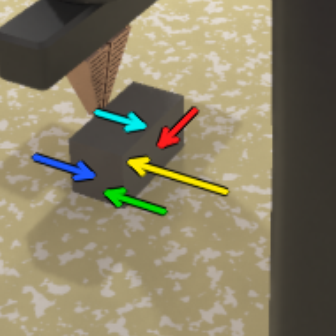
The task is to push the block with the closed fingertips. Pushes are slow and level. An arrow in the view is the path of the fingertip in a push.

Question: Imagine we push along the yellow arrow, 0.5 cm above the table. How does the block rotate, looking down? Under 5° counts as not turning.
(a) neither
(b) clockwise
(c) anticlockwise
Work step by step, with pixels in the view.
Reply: The push goes from (225, 191) to (131, 162).
In the view, it goes mostly left.
The center of mass is at (129, 142). Projected to the push's height, it's at (129, 161).
The push's line passes through the center of mass.
Pushing left, through the center of mass, slides it with almost no turn.
Answer: a
